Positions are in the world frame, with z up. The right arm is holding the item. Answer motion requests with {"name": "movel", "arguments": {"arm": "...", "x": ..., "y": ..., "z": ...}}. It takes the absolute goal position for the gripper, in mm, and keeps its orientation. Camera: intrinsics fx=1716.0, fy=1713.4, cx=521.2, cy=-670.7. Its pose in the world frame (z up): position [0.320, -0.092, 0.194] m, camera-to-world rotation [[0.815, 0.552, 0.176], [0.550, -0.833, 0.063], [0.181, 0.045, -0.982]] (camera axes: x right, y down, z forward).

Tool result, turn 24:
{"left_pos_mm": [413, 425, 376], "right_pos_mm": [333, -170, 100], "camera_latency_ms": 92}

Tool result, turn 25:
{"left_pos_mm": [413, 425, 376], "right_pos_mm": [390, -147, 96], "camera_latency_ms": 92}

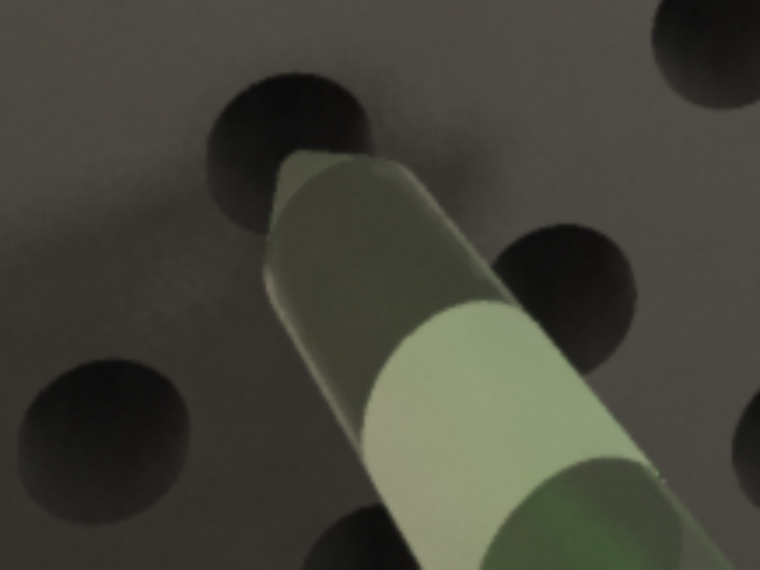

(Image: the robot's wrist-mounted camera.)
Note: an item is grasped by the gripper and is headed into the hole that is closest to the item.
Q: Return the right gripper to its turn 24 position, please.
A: {"name": "movel", "arguments": {"arm": "right", "x": 333, "y": -170, "z": 100}}
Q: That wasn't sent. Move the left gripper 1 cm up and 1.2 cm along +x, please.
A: {"name": "movel", "arguments": {"arm": "left", "x": 425, "y": 425, "z": 386}}
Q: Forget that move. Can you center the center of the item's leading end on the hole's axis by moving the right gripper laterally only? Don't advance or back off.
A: {"name": "movel", "arguments": {"arm": "right", "x": 389, "y": -147, "z": 96}}
